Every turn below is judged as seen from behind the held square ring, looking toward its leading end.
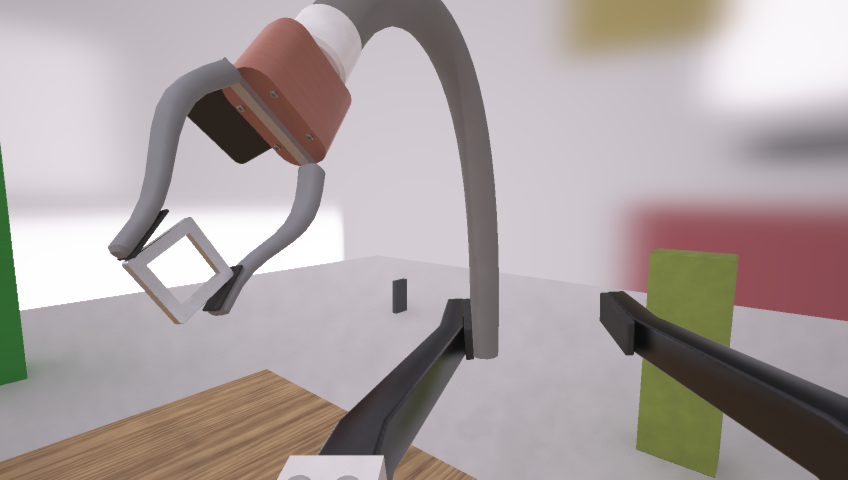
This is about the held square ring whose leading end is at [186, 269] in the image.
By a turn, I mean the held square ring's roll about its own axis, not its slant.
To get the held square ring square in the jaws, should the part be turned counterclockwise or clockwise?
Clockwise
